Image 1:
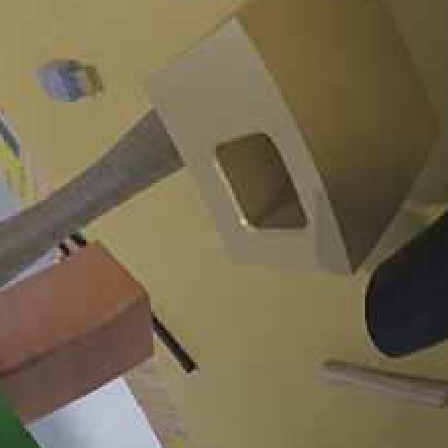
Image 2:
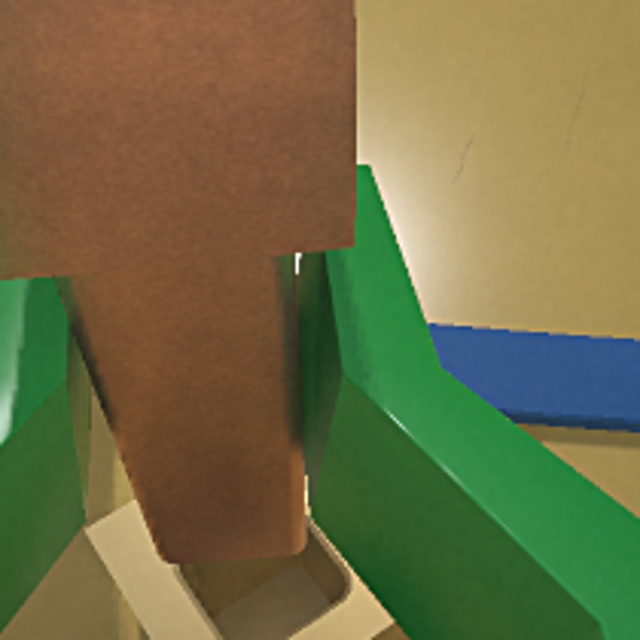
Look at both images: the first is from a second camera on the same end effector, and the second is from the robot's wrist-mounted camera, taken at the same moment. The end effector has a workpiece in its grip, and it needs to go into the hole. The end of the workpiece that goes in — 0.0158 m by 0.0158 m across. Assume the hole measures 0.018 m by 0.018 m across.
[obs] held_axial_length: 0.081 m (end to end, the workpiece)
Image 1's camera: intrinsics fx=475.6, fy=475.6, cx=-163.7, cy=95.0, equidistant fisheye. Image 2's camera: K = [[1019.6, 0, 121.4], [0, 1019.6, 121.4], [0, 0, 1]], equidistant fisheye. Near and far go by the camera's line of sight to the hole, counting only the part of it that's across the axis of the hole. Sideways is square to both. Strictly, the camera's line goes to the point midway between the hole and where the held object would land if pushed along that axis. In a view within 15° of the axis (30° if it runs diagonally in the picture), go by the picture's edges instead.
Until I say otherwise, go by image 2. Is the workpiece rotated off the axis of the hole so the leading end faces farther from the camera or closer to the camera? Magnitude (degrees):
Closer, 1°
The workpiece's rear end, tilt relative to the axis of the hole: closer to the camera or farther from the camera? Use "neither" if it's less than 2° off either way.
neither
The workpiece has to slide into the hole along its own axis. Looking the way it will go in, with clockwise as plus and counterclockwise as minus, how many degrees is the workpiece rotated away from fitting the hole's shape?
+29°
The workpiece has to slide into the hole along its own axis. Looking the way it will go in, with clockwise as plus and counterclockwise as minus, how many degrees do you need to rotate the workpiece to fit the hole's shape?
-29°
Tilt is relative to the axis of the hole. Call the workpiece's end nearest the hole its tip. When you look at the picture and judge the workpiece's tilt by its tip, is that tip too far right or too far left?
The tip is too far left.
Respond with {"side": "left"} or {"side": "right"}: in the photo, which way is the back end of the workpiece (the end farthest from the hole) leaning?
{"side": "right"}
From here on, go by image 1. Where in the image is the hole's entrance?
(257, 187)
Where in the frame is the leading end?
(125, 297)
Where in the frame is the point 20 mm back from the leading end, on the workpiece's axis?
(8, 361)
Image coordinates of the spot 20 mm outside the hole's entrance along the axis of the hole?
(176, 260)
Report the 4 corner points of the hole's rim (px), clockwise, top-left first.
(208, 149), (267, 133), (309, 232), (247, 231)
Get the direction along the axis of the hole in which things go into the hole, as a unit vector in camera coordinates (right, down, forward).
[0.87, -0.50, -0.05]
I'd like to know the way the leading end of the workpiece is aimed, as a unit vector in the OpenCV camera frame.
[0.90, -0.43, -0.08]
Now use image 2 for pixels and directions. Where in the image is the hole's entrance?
(261, 573)
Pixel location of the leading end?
(229, 493)
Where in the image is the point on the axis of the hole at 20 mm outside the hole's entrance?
(242, 526)
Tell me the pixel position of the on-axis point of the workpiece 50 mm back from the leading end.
(172, 197)
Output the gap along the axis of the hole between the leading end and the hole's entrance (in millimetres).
29.9 mm
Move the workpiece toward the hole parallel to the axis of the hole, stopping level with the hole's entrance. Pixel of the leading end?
(259, 571)
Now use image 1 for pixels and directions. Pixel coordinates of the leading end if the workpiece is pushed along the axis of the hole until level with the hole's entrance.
(255, 188)
